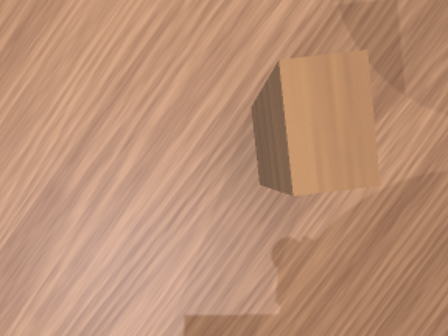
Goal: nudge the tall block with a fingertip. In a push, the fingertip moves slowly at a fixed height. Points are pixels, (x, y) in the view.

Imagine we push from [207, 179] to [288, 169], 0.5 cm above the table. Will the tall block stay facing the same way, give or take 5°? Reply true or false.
false
